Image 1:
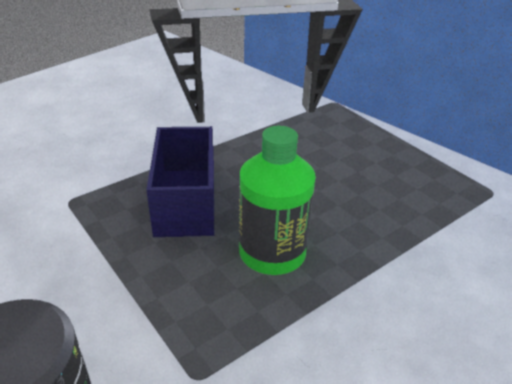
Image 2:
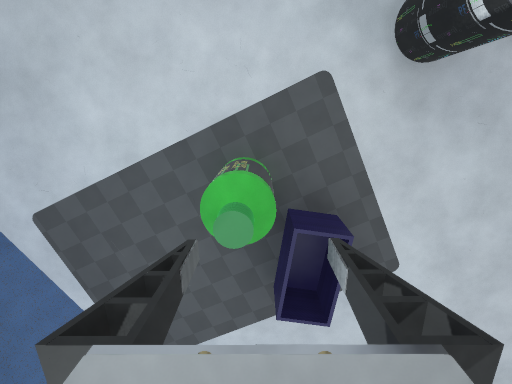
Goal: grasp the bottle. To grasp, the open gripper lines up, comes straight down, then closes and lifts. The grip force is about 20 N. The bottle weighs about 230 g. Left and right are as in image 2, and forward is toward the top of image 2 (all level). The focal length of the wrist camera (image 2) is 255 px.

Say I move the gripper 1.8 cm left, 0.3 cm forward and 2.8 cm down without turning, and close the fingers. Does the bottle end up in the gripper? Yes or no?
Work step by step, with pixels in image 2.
Open fingertips: (182, 225) and (292, 224)
Their height above the table: 11.9 cm
Way in: clear.
The fingers overlap it by 0.9 cm from their tips.
Width at the pads: 2.7 cm
Once gripped, the pads press on it head-on.
Weight: about 230 g
Center of mass: (241, 197), 0.1 cm horizontally from the middle of where it's gripped
The pads can hold that.
Answer: Yes

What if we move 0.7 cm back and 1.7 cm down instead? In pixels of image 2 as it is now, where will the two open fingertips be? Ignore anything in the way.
(205, 246) and (320, 245)

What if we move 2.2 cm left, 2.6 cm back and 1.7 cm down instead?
(174, 270) and (286, 269)

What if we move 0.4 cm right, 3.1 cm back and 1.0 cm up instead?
(204, 303) and (335, 303)

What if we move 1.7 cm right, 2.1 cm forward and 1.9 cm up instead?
(219, 231) and (373, 230)
